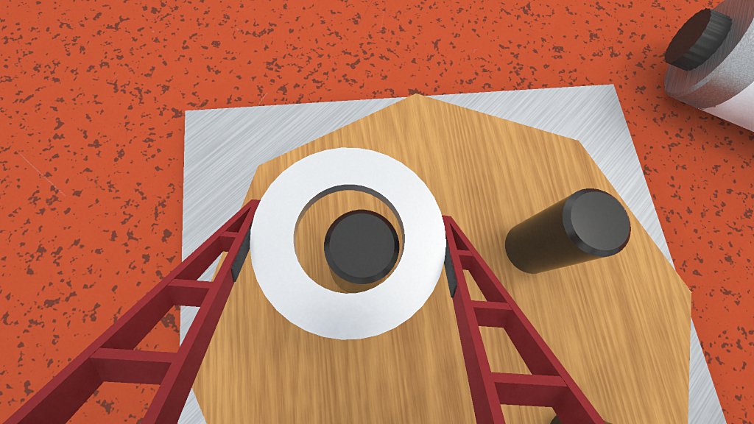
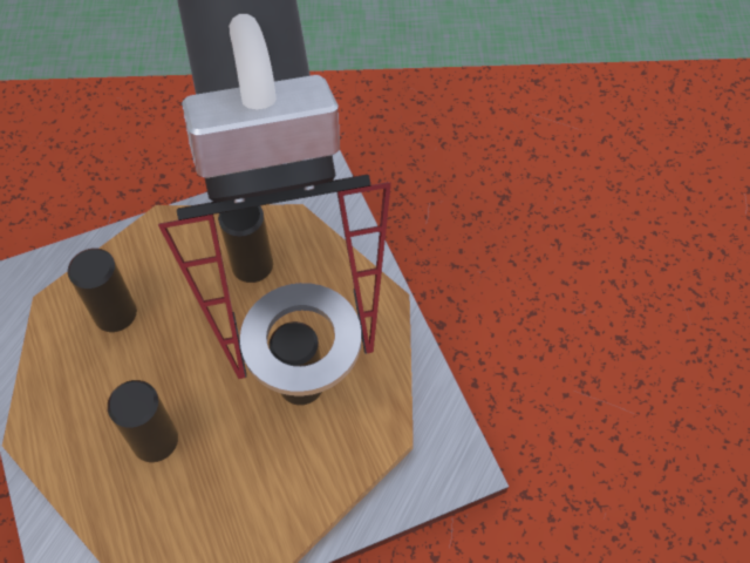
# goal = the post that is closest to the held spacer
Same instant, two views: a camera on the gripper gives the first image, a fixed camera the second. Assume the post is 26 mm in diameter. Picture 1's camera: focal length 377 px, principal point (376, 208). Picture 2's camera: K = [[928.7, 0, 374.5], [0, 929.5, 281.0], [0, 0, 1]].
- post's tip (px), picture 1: (362, 244)
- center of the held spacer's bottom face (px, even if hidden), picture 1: (349, 240)
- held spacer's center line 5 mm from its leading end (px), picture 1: (349, 237)
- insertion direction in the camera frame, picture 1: [-0.07, 0.28, 0.96]
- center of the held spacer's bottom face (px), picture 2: (301, 340)
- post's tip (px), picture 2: (293, 341)
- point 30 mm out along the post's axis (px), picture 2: (288, 314)
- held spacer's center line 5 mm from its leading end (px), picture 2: (300, 336)
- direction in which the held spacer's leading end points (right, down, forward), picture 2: [0.01, 0.50, 0.86]
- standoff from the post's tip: 1.2 mm
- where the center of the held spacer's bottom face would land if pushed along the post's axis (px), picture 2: (301, 341)
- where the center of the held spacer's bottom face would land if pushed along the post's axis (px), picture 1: (349, 241)
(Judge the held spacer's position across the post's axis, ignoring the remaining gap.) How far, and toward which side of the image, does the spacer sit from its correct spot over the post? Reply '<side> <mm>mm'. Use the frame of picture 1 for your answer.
left 4.3mm
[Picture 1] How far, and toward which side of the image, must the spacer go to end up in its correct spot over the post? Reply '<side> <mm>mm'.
right 4.3mm
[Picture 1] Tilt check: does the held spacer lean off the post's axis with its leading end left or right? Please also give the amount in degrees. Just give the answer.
0.1° left
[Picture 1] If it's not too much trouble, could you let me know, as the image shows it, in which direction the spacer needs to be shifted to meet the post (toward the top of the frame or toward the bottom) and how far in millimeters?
Toward the bottom of the frame, 1.1 mm
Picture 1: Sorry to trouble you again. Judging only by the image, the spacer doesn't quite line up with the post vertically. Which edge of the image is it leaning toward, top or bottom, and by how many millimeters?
Top, 1.1 mm
